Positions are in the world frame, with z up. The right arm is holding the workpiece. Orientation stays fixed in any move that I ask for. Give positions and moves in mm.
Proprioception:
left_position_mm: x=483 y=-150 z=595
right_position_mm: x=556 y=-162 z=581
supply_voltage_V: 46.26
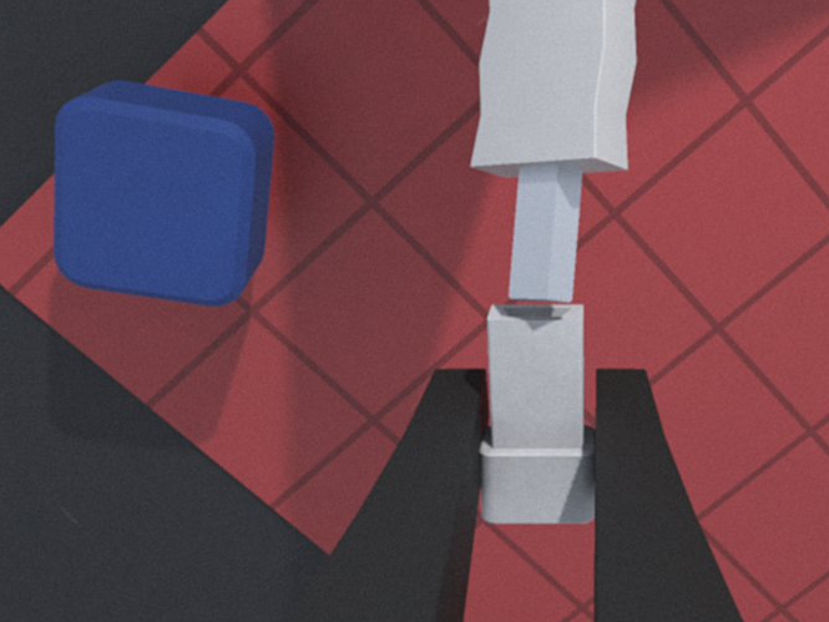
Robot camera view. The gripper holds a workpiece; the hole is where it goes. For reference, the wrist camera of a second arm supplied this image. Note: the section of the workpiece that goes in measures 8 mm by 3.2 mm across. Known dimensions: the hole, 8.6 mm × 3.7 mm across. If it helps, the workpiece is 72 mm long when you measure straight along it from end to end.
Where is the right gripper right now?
x=556 y=-162 z=581
